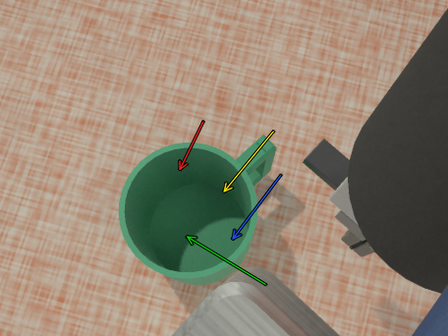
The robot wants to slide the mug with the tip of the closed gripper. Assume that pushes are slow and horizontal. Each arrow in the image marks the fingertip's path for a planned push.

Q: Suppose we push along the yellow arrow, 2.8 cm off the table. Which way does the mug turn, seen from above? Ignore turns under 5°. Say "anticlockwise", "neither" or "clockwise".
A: neither

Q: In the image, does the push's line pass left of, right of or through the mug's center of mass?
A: Through it

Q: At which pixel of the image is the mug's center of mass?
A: [201, 217]

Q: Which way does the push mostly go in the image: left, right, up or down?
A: down

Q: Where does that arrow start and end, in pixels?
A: From [273, 131] to [224, 191]
